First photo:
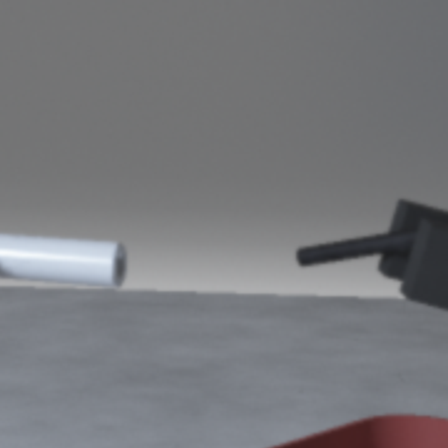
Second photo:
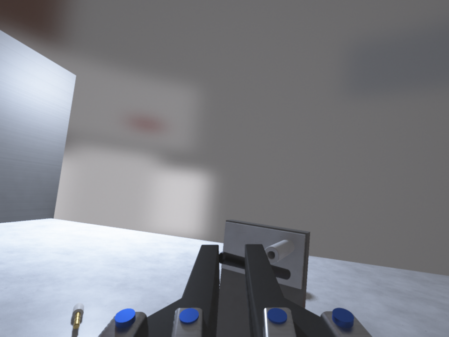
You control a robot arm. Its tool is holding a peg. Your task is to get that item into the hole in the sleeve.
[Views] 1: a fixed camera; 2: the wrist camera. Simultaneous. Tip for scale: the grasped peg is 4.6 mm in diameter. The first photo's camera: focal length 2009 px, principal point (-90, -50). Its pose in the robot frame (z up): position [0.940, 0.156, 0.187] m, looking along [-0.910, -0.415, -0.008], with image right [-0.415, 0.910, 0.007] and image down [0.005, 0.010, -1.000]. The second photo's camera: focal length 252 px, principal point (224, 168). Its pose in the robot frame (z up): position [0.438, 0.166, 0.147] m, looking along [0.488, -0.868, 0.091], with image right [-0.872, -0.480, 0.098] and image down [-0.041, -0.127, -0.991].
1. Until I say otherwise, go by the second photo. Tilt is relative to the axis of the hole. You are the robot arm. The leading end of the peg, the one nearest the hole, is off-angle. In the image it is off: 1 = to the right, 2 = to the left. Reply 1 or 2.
1

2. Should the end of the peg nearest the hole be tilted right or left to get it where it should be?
left

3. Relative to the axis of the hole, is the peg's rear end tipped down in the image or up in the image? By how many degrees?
up, 17.7°

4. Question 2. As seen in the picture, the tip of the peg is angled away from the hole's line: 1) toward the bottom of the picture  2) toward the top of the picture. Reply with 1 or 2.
1

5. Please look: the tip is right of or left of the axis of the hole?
right

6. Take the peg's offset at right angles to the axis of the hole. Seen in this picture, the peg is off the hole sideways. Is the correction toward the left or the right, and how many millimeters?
Toward the left, 21 mm
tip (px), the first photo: (300, 257)
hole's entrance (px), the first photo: (120, 265)
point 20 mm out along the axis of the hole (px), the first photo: (202, 272)
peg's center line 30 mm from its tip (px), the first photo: (397, 241)
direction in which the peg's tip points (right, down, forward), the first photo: [-0.57, 0.24, 0.78]
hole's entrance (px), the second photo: (271, 255)
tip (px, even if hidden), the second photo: (287, 274)
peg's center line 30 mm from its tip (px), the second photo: (238, 261)
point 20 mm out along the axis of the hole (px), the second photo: (259, 261)
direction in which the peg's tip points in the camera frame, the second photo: [0.79, 0.38, 0.48]
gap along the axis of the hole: 38 mm
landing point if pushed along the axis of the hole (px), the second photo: (304, 259)
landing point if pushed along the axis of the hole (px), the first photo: (147, 246)
